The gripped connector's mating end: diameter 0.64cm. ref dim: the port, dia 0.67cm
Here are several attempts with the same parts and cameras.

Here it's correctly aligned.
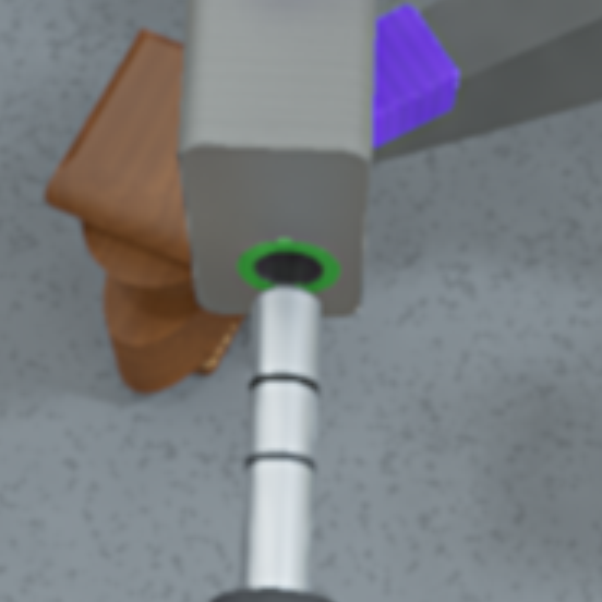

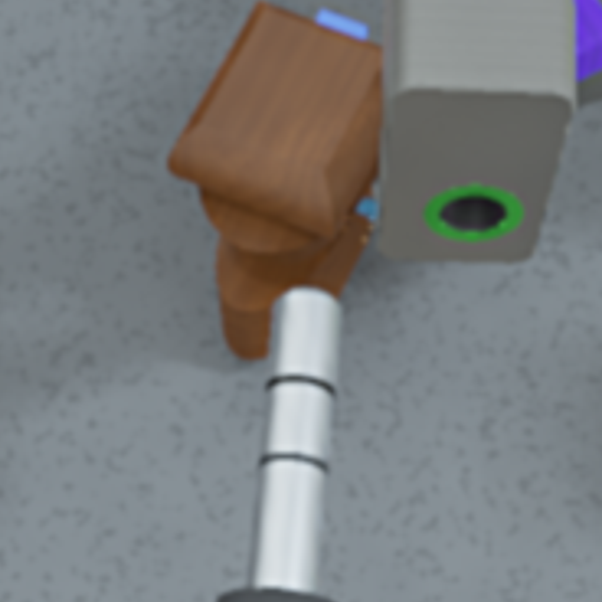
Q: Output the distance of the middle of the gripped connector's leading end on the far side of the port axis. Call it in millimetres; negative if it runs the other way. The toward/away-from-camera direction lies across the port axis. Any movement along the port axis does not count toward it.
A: -4
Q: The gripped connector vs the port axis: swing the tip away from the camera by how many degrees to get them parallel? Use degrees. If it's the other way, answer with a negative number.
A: -1
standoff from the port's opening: 12 mm

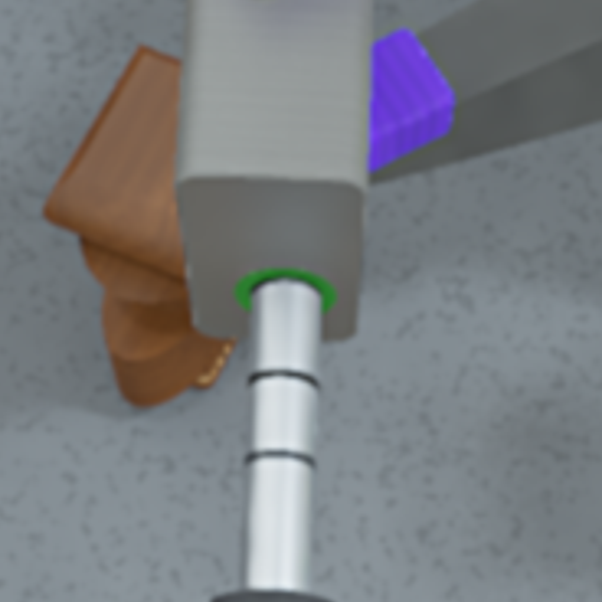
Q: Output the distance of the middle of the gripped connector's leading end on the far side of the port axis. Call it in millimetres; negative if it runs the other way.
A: -2
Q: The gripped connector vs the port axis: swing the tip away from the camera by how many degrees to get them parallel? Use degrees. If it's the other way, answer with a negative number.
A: 2
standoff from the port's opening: 1 mm

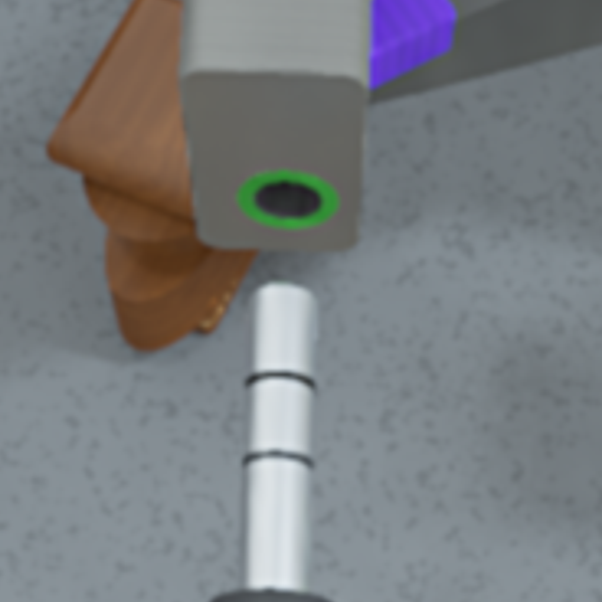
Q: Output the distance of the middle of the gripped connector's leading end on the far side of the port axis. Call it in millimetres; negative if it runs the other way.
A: -1
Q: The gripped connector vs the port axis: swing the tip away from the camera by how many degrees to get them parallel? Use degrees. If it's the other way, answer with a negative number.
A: 1
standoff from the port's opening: 10 mm

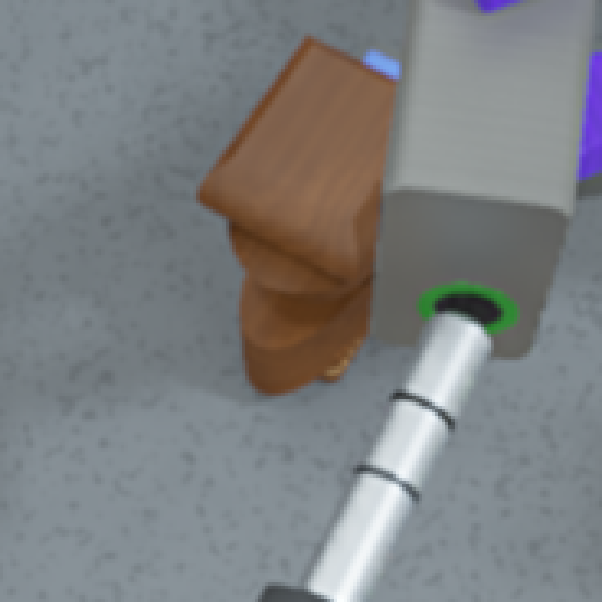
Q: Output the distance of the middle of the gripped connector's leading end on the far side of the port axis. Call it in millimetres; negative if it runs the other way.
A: -3
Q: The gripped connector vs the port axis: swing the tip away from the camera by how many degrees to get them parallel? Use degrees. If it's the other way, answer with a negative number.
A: 1
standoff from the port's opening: 3 mm

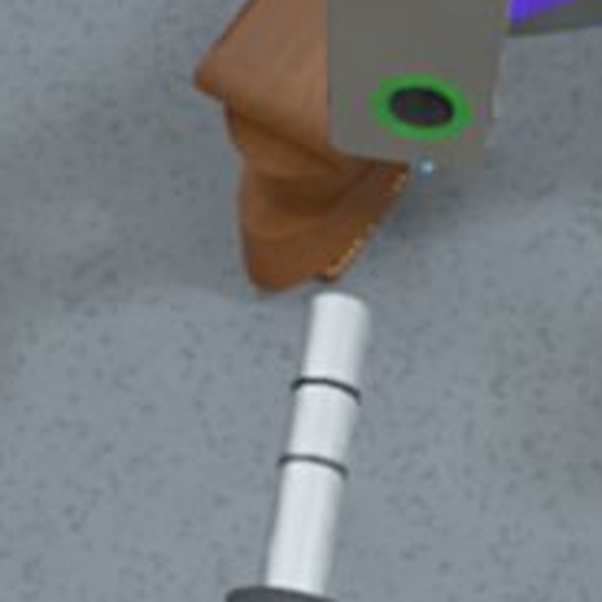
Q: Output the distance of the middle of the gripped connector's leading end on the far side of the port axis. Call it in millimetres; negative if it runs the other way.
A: 1
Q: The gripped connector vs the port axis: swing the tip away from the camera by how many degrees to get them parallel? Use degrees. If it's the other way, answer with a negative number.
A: -1
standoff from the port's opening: 21 mm

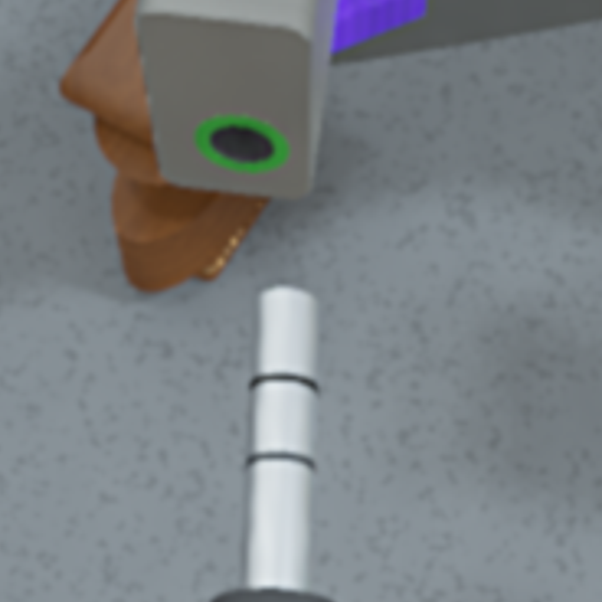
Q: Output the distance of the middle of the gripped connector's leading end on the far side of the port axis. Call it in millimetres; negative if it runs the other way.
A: -8
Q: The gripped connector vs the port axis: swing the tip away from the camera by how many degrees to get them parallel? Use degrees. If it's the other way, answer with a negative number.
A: -2
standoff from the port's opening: 20 mm

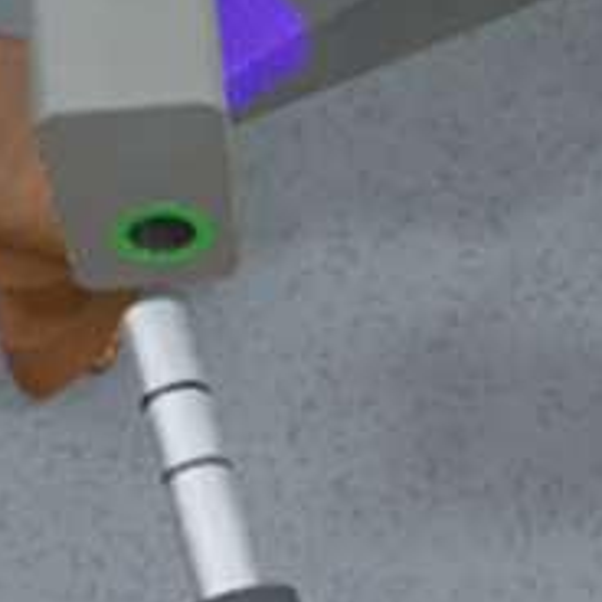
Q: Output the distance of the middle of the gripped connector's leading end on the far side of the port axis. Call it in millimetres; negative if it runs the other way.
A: 1
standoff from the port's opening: 7 mm
